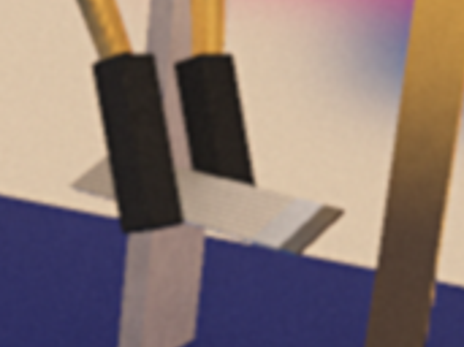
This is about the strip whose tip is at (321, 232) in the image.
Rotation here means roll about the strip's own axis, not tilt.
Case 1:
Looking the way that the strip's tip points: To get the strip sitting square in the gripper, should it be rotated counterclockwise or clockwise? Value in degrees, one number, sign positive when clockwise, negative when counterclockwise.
-31
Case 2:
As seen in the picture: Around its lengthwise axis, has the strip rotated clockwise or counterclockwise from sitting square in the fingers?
Counterclockwise
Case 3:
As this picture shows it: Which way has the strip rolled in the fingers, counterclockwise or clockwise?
Counterclockwise
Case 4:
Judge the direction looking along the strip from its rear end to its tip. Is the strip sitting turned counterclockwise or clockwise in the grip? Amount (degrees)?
Clockwise, 31°
